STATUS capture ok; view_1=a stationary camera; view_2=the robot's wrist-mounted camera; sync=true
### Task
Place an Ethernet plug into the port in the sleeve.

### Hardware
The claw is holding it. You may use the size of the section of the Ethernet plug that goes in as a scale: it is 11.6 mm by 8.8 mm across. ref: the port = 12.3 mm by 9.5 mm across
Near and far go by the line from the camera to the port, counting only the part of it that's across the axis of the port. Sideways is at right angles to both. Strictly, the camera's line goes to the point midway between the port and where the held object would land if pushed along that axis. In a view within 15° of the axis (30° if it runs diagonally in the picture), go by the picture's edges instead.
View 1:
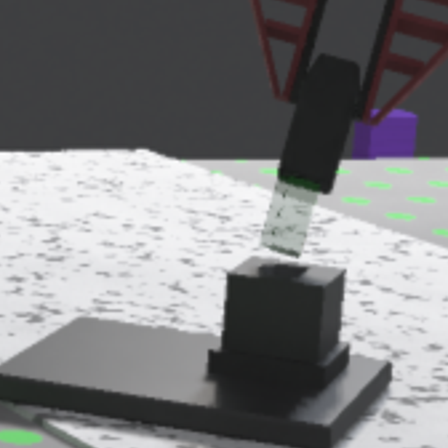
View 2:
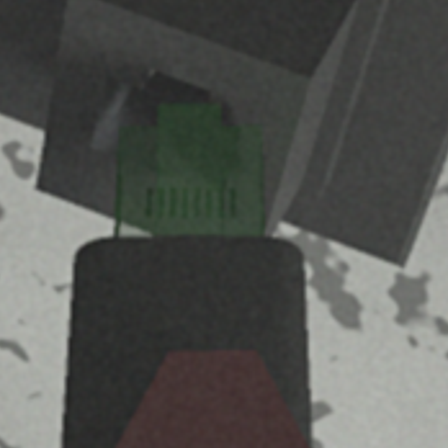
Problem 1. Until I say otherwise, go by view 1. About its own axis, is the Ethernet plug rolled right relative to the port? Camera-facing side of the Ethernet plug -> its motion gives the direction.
yes
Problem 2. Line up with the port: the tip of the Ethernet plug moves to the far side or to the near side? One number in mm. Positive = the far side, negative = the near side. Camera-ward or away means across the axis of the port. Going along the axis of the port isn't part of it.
-3
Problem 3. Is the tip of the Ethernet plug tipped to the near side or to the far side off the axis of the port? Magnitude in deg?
18.2 deg to the near side
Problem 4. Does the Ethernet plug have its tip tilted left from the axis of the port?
yes
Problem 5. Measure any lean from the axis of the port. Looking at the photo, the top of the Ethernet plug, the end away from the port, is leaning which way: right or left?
right
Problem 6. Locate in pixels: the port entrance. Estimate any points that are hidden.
(287, 270)
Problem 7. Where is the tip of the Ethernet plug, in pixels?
(284, 251)
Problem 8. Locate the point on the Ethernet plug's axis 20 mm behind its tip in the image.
(310, 160)
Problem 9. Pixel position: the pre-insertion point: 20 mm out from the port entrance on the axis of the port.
(296, 175)
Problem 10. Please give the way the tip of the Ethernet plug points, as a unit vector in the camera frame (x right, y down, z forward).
[-0.29, 0.95, -0.14]
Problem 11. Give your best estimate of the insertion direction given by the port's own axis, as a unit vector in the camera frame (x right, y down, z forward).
[-0.07, 0.99, 0.15]
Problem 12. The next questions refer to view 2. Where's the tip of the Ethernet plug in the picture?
(191, 154)
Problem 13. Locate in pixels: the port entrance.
(165, 137)
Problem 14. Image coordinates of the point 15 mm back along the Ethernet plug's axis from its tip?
(189, 287)
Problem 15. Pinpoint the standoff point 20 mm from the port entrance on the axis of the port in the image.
(78, 267)
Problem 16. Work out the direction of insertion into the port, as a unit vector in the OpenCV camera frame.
[0.33, -0.64, 0.70]
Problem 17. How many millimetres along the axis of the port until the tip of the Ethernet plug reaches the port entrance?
3 mm
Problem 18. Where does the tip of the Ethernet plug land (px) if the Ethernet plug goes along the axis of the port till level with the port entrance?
(203, 134)
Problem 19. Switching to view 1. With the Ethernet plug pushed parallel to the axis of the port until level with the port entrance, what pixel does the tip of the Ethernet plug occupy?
(283, 266)
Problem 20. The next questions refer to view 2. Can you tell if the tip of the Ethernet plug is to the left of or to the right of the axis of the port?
right
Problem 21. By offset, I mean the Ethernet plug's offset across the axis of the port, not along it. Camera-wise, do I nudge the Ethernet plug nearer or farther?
farther
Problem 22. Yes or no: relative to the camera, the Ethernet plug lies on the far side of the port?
No
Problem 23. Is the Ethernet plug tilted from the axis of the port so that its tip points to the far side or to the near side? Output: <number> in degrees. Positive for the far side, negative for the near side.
-1.0
